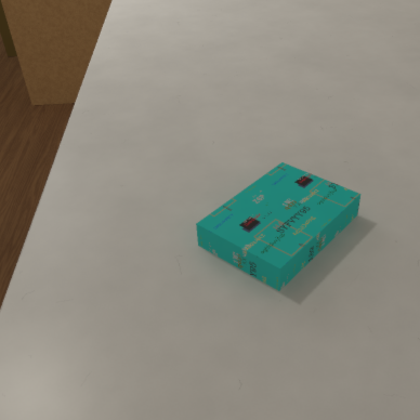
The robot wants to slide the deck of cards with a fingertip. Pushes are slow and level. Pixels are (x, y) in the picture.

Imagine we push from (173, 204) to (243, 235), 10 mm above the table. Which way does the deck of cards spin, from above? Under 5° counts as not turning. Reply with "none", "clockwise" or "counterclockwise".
counterclockwise
